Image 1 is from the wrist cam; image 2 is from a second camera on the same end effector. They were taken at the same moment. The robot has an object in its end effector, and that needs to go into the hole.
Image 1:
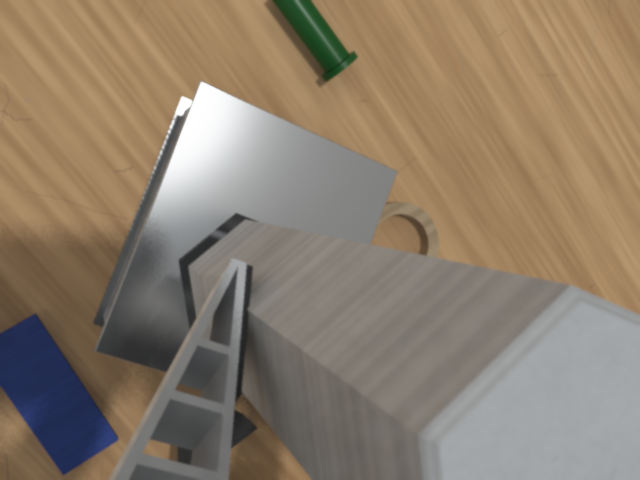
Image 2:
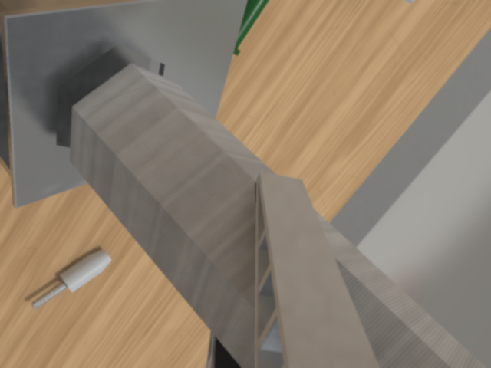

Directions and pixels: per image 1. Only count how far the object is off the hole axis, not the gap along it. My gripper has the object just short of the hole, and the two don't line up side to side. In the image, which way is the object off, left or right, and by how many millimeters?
Right, 0.8 mm
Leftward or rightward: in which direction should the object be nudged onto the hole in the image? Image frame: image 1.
Leftward
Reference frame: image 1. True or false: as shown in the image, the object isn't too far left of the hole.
True
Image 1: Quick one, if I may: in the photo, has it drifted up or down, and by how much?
Down, 0.6 mm
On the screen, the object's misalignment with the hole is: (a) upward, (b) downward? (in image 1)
(b) downward
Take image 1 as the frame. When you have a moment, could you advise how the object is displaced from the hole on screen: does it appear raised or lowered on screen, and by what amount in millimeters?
Lowered, 0.6 mm
